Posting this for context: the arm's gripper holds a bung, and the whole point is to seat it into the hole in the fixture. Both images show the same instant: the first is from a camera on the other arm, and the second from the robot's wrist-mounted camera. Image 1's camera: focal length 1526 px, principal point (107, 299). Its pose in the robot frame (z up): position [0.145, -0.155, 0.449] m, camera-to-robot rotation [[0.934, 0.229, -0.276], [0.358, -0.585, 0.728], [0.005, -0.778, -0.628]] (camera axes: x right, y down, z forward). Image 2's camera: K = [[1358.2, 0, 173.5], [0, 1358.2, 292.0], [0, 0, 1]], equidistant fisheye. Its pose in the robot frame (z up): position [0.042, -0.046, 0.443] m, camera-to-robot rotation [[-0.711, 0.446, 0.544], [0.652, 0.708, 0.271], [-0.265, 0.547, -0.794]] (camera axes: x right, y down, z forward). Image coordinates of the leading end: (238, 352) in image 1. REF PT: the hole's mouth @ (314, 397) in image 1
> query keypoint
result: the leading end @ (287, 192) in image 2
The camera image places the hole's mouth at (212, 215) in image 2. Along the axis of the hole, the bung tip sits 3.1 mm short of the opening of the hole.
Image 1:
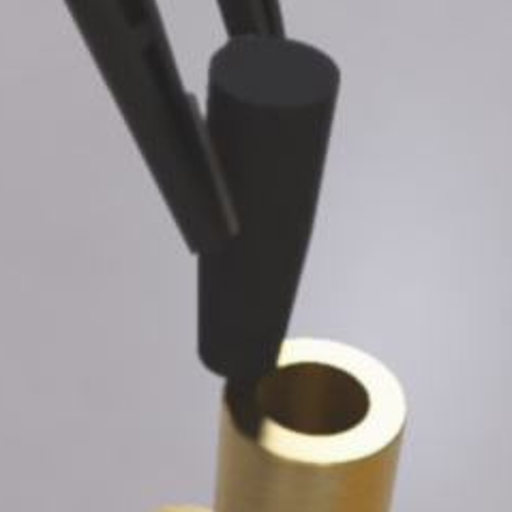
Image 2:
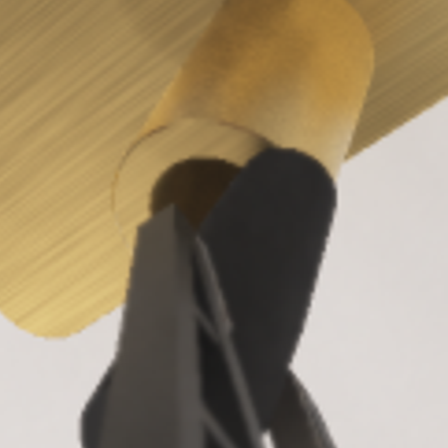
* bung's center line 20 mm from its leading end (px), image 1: (254, 232)
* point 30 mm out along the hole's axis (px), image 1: (337, 209)
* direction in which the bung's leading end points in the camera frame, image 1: [-0.04, 0.76, 0.65]
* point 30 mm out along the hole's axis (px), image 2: (136, 372)
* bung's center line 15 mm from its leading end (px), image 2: (251, 267)
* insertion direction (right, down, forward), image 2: [0.26, -0.55, 0.79]
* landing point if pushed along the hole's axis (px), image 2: (293, 178)
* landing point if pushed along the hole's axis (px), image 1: (237, 370)
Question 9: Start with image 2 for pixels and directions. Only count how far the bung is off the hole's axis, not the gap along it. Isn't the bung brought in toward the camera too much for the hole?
Yes
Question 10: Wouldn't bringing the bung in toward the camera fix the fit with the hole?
No
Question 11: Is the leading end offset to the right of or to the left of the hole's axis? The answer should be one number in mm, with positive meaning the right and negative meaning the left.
7
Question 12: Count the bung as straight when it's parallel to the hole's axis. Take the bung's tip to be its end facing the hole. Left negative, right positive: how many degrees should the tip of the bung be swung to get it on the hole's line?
-2°
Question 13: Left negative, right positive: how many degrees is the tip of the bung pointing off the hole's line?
2°
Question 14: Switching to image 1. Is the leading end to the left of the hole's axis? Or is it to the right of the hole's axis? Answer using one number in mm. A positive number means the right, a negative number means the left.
-10
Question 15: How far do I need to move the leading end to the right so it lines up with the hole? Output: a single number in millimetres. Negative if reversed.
10
